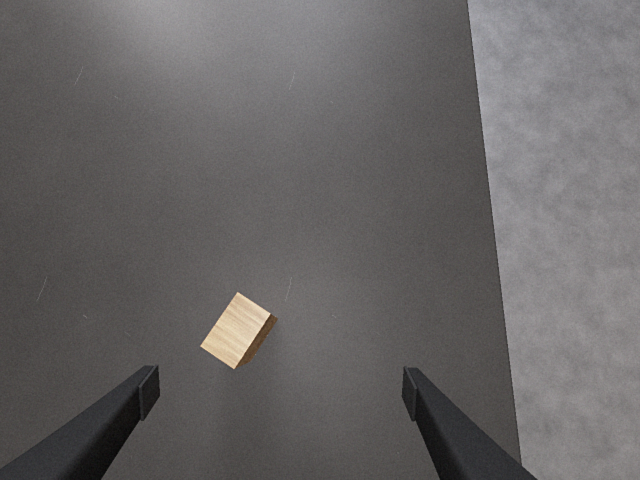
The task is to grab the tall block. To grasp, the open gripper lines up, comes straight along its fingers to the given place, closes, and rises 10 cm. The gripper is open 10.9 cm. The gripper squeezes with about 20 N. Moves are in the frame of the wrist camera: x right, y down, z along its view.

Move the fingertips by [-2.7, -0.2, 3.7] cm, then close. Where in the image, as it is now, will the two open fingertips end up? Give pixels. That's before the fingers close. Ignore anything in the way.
[137, 350] and [339, 352]

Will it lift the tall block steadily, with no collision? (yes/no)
yes

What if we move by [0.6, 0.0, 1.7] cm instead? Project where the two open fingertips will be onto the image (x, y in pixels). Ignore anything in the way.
[186, 367] and [408, 368]

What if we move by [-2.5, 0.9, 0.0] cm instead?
[103, 399] and [347, 400]

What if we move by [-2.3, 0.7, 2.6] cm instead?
[136, 374] and [347, 375]

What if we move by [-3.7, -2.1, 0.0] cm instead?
[76, 333] and [321, 335]

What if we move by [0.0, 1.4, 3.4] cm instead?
[185, 382] and [389, 383]

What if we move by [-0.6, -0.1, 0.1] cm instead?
[145, 377] and [387, 379]

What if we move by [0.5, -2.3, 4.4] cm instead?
[200, 309] and [394, 311]

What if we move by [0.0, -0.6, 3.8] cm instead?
[188, 343] and [387, 345]
